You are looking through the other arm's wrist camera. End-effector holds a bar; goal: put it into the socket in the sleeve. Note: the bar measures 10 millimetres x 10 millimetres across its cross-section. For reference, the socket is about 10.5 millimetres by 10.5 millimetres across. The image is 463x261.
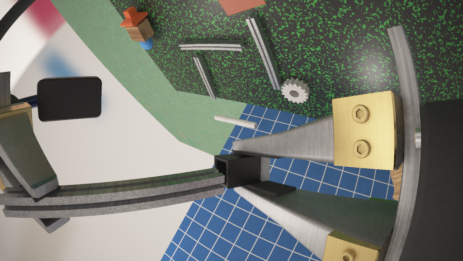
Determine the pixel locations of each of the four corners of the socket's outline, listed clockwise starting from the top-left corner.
(215, 159), (225, 163), (225, 183), (215, 178)
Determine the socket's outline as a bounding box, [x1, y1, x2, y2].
[215, 159, 225, 183]
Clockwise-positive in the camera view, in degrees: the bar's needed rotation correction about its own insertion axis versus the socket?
-11°
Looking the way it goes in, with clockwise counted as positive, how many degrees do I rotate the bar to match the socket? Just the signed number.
-11
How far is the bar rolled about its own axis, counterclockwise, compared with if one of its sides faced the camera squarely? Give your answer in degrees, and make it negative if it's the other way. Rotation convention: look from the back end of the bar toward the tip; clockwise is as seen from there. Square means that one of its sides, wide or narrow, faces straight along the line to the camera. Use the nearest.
-31
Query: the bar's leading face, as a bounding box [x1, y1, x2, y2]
[214, 167, 224, 193]
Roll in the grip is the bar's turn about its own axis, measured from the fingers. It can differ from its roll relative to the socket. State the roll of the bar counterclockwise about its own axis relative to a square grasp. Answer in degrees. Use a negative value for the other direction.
8
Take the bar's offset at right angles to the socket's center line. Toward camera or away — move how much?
3.5 mm away from the camera.
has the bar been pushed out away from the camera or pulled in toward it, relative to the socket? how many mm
pulled in toward the camera, 3.5 mm
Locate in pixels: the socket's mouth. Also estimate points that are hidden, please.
(220, 171)
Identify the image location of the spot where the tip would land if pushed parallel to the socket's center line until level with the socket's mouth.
(225, 179)
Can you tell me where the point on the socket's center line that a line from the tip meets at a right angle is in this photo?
(214, 172)
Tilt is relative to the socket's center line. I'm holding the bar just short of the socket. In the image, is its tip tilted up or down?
Up
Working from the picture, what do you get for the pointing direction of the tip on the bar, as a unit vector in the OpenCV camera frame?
[0.86, -0.07, 0.51]
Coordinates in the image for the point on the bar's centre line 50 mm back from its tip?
(114, 197)
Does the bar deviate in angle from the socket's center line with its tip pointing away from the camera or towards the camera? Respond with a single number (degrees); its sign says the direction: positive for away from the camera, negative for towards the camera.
-2
